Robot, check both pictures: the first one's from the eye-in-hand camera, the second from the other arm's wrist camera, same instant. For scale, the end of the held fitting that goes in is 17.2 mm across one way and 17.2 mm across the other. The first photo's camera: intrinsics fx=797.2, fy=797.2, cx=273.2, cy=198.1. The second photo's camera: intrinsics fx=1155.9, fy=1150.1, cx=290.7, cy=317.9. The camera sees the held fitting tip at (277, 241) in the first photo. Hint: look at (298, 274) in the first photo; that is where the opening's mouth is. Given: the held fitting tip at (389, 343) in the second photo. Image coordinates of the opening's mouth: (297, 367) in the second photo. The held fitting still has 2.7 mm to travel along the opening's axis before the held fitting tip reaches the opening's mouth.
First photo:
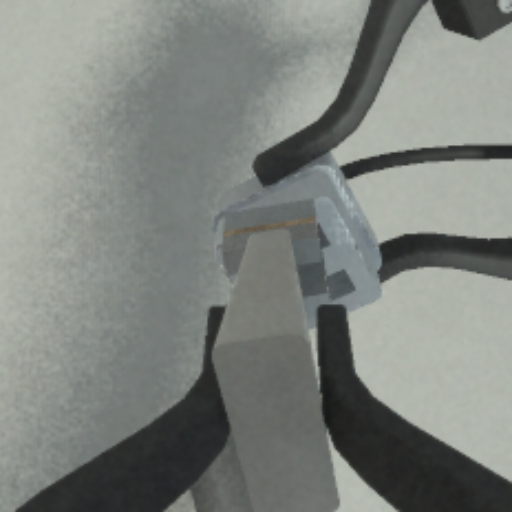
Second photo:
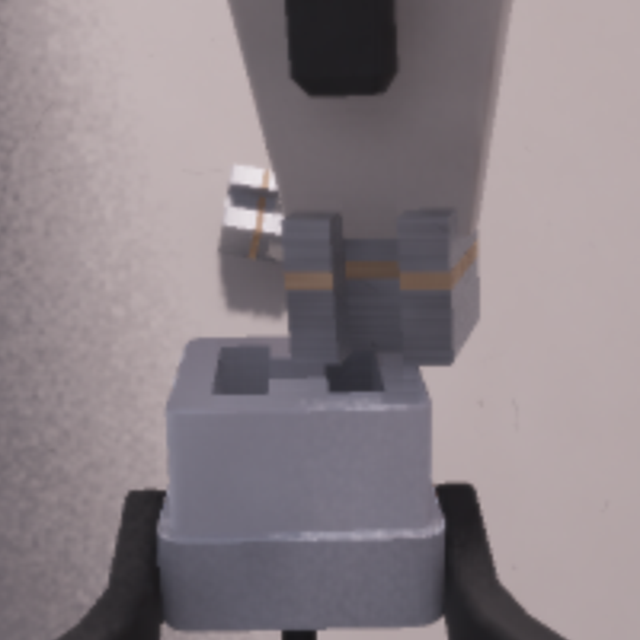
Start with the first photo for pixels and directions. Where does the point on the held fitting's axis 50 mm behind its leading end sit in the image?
(279, 419)
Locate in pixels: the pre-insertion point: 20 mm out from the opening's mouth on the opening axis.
(300, 329)
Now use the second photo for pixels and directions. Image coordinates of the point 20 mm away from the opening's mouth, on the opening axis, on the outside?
(293, 188)
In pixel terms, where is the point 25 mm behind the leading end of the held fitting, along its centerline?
(377, 114)
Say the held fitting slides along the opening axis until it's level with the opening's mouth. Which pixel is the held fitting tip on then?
(389, 366)
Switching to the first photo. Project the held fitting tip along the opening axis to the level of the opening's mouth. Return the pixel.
(277, 235)
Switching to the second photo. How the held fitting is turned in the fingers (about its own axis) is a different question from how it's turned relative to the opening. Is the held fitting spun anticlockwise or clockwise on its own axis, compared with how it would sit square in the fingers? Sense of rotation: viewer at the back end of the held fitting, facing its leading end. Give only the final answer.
anticlockwise
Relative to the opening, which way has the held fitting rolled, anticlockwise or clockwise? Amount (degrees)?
clockwise, 18°
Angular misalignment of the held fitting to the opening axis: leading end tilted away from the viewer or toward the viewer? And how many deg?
toward, 1°
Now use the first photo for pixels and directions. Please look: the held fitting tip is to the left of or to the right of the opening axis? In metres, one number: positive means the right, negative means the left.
-0.0043
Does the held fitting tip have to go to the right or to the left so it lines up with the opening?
right
